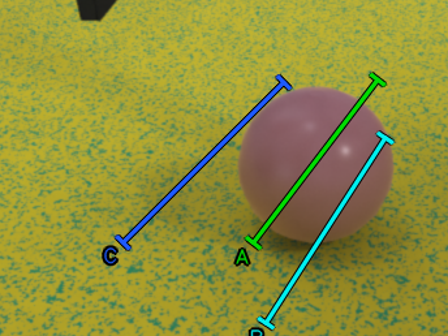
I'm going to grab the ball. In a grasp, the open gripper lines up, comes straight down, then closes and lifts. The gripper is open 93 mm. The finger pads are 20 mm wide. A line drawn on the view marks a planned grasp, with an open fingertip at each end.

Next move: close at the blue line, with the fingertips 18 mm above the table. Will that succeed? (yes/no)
no
